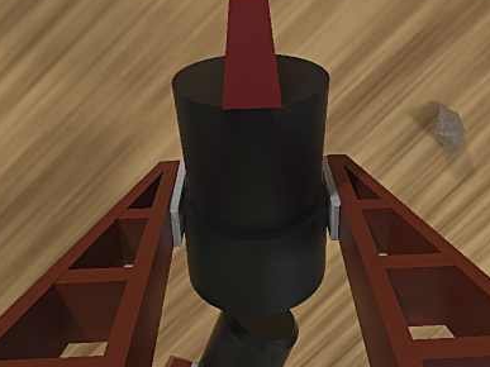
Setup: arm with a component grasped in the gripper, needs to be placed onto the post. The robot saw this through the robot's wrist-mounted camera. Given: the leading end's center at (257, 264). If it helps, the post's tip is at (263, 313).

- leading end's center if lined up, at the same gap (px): (286, 264)
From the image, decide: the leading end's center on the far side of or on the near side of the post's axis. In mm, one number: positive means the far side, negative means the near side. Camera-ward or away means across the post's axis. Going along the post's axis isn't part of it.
-5.6
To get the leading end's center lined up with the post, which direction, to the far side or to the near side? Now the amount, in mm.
far side, 5.6 mm
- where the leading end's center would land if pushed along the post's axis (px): (234, 314)
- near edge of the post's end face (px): (254, 335)
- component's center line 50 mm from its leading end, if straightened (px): (337, 81)
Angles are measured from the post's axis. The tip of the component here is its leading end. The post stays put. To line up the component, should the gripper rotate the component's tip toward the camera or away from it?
Rotate the tip 10° toward the camera.
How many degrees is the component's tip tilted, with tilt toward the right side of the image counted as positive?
20°
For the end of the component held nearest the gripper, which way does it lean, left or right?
left
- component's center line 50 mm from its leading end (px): (250, 71)
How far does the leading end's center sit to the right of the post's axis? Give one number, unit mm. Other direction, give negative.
-6.6
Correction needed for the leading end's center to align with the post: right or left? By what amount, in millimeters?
right, 6.6 mm
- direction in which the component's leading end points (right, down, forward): [0.02, 0.92, 0.39]
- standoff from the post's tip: 16.5 mm
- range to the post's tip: 14.4 cm
